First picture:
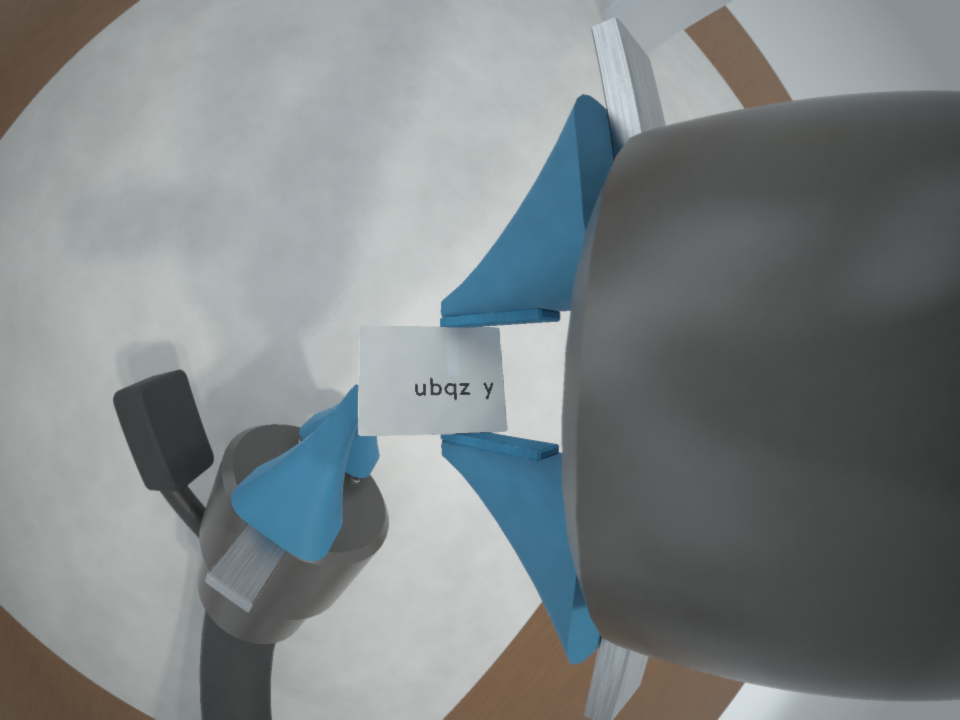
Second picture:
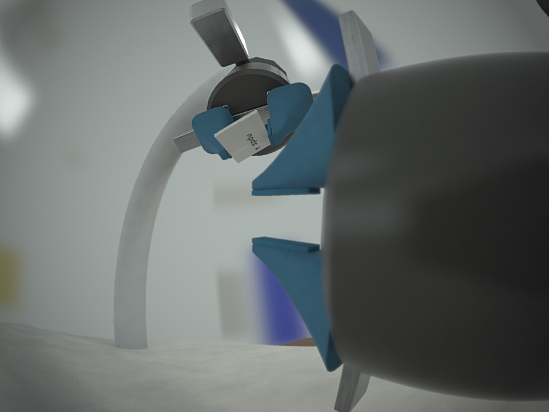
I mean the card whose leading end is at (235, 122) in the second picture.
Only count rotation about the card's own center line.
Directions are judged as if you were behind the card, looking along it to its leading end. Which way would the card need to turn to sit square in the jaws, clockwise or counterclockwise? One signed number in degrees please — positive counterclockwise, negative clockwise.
17

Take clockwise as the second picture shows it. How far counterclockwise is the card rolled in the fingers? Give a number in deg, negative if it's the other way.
17

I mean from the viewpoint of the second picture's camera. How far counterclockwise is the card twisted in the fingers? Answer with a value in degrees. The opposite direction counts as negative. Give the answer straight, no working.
17

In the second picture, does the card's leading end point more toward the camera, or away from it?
Toward
